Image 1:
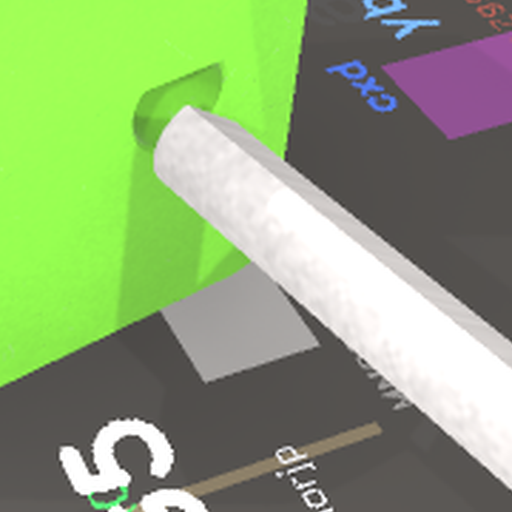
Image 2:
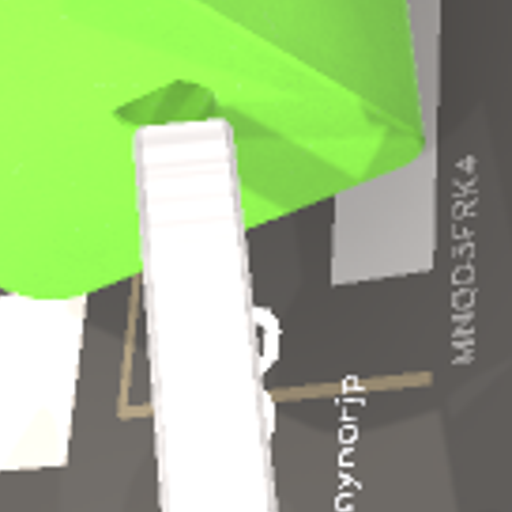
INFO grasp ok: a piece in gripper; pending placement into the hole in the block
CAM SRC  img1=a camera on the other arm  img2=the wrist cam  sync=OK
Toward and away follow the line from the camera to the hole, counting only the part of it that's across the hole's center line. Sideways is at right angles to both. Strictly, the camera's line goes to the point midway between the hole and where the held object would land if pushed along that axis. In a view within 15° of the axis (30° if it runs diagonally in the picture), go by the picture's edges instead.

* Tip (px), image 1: (195, 138)
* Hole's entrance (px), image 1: (180, 104)
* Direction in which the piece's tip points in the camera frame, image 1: [-0.56, -0.51, 0.65]
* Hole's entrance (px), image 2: (165, 107)
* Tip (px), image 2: (183, 137)
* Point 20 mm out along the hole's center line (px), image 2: (170, 268)
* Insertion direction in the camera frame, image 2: [-0.06, -0.81, 0.59]
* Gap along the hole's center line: 2.9 mm
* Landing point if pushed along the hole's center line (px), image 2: (182, 115)
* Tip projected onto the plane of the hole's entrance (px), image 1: (179, 124)
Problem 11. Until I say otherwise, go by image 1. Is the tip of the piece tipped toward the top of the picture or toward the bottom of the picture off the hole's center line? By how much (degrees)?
3° down
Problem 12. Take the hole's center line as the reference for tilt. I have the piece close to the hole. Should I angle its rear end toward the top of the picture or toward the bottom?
Bottom
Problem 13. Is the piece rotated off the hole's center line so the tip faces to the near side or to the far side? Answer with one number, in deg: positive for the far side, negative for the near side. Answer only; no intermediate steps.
-2
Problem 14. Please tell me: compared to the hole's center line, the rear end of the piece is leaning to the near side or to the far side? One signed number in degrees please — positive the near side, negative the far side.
-2
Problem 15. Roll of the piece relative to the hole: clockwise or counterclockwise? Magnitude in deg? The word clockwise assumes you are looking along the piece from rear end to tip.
39° clockwise
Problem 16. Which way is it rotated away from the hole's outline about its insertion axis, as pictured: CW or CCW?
CW
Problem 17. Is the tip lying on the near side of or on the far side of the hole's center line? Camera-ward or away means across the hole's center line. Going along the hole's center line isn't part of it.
Far side
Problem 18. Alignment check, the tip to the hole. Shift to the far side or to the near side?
Near side
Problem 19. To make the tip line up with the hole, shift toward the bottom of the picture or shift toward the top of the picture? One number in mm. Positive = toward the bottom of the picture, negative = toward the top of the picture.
-1.7
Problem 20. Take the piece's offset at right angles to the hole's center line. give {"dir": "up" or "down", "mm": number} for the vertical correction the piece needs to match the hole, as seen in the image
{"dir": "up", "mm": 1.7}
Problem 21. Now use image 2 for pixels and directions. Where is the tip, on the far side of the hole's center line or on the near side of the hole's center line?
Far side
